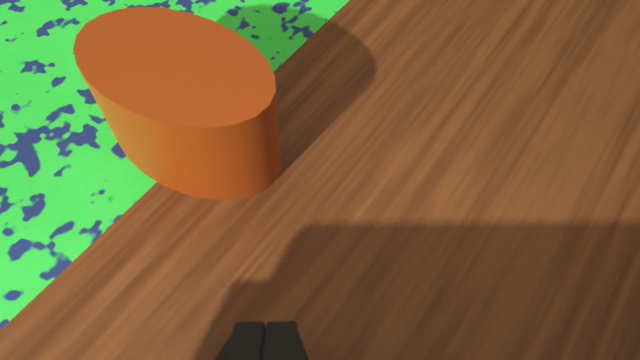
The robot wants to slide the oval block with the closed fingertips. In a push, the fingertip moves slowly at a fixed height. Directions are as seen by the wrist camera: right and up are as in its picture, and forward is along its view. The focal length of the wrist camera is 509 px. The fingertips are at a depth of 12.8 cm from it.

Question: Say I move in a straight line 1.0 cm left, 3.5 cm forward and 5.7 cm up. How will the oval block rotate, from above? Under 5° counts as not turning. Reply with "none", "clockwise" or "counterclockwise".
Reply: counterclockwise
